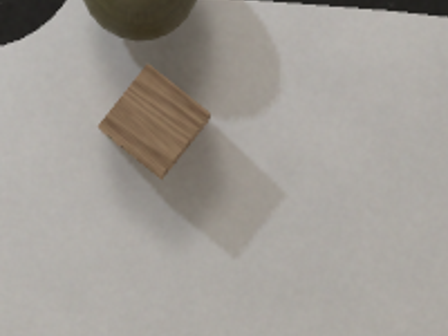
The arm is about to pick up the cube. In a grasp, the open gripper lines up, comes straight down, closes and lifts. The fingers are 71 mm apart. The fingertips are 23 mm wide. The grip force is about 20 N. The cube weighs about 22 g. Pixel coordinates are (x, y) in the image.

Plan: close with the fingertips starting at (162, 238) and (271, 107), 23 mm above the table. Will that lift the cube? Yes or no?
No
